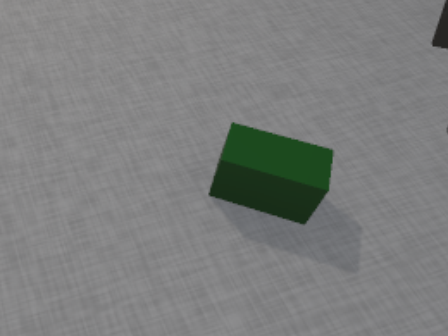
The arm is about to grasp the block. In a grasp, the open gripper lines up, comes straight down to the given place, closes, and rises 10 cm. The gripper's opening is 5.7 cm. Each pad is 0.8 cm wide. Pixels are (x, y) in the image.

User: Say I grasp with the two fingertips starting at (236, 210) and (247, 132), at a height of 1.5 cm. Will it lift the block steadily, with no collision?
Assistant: Yes
